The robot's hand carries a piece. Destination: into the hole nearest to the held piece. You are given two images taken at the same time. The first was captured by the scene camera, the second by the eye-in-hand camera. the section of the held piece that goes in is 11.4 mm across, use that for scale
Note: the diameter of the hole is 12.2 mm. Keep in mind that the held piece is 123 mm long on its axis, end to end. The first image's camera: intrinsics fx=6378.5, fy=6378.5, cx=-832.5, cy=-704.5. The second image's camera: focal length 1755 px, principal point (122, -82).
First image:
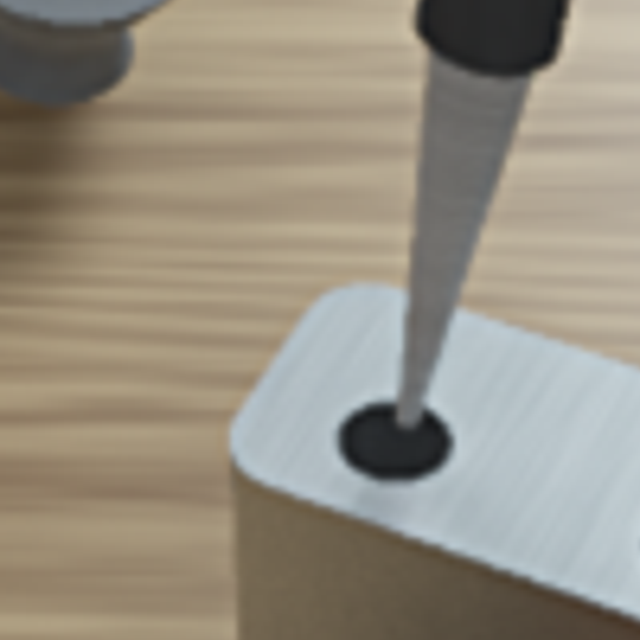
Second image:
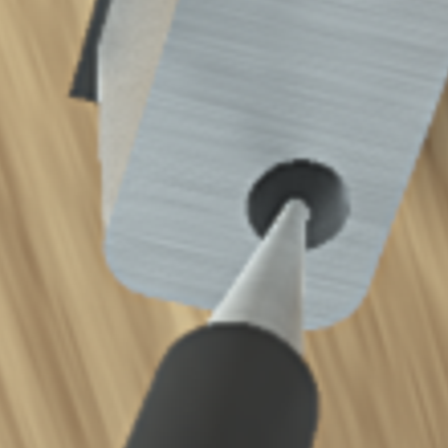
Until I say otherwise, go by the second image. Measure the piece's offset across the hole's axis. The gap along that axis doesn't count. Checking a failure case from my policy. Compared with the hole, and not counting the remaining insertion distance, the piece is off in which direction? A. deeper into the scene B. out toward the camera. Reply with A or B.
B

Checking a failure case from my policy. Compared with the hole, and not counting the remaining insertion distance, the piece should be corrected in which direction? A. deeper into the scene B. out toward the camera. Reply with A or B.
A

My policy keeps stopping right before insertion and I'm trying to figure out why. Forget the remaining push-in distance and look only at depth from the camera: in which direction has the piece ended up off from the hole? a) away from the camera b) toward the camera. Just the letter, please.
b

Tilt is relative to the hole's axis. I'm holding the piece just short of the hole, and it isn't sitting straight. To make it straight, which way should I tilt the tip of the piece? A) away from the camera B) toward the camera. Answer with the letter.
B

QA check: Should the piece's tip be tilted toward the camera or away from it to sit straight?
The tip should be tilted 12° toward the camera.

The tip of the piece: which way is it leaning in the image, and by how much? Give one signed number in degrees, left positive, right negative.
-11°
